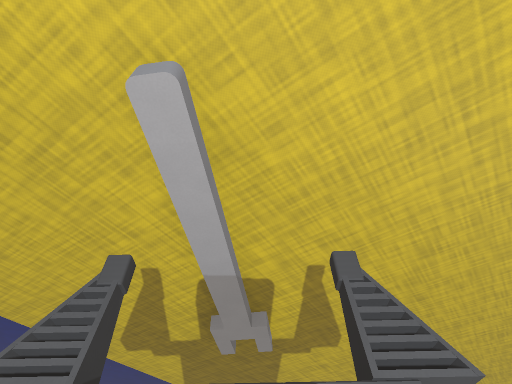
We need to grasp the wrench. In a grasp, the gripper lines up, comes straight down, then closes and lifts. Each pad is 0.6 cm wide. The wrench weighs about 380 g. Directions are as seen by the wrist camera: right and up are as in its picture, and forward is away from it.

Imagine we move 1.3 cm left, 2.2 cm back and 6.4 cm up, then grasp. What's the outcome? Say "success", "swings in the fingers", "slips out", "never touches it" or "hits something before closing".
swings in the fingers
